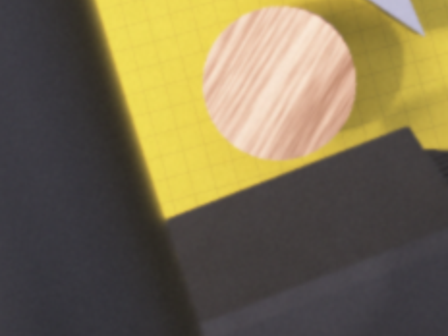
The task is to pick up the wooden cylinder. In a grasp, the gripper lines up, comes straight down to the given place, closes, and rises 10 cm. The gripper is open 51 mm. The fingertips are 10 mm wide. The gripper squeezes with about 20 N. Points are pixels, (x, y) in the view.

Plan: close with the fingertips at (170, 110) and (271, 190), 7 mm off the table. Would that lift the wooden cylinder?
No.
